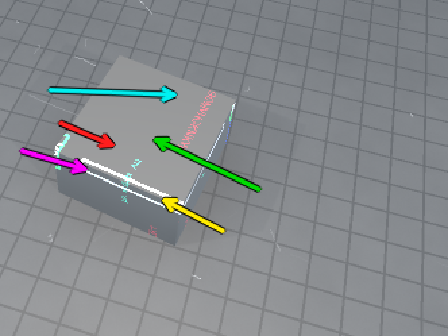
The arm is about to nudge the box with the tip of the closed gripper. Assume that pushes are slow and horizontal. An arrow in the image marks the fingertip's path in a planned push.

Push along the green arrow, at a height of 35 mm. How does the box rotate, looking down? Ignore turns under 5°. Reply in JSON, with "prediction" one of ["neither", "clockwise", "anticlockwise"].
{"prediction": "neither"}
